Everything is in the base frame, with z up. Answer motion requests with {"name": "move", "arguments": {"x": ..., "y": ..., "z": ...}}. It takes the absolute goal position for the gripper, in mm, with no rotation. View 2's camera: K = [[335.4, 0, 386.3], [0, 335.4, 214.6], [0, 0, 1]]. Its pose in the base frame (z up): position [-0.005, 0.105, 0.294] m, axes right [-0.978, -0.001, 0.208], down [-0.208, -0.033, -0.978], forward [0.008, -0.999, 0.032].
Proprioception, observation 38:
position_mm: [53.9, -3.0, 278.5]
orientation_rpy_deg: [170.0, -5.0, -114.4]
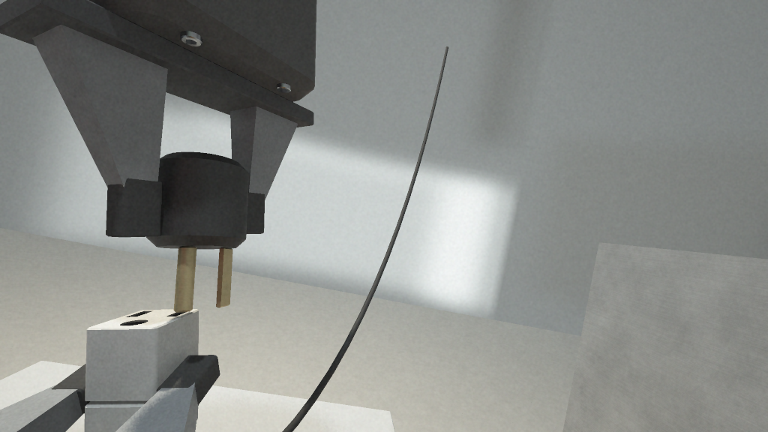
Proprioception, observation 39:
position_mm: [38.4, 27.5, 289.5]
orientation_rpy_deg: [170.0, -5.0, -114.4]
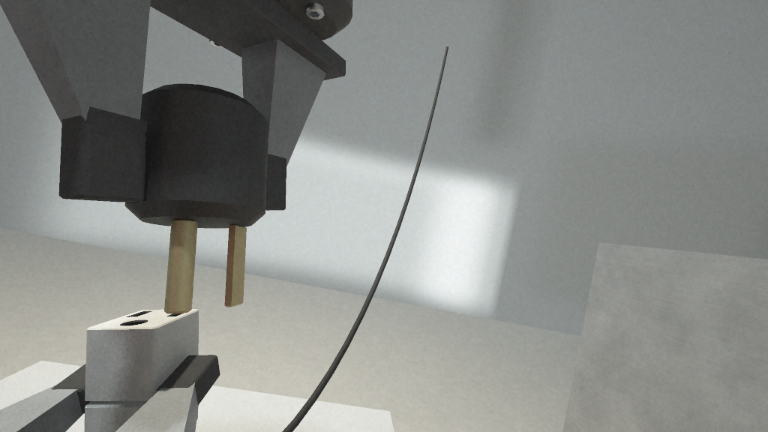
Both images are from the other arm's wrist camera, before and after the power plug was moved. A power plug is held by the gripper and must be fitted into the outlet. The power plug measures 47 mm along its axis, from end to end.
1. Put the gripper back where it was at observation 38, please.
{"name": "move", "arguments": {"x": 53.9, "y": -3.0, "z": 278.5}}
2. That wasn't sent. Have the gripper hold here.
{"name": "move", "arguments": {"x": 38.4, "y": 27.5, "z": 289.5}}
